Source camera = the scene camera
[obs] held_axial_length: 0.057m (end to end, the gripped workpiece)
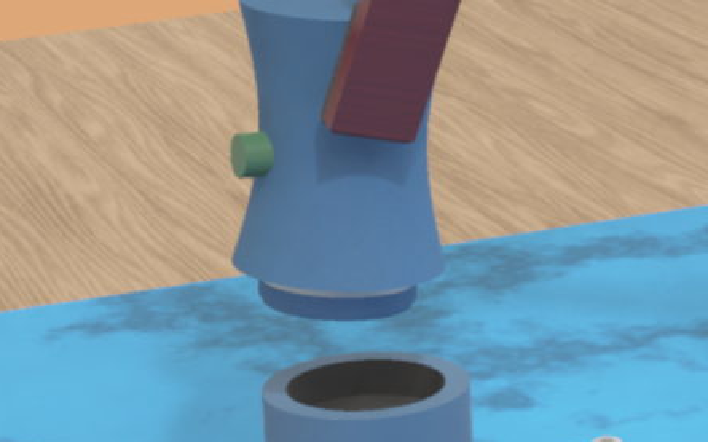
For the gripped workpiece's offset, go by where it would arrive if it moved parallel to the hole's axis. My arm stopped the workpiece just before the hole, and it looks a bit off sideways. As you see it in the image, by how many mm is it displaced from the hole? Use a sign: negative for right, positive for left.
+4.5 mm
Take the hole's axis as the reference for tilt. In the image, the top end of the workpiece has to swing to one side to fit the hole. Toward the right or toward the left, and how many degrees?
Toward the left, 5°
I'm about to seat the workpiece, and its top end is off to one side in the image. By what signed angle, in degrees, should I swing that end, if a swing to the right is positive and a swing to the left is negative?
-5°
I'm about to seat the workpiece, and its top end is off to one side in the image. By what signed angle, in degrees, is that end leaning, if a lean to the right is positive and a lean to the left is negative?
5°
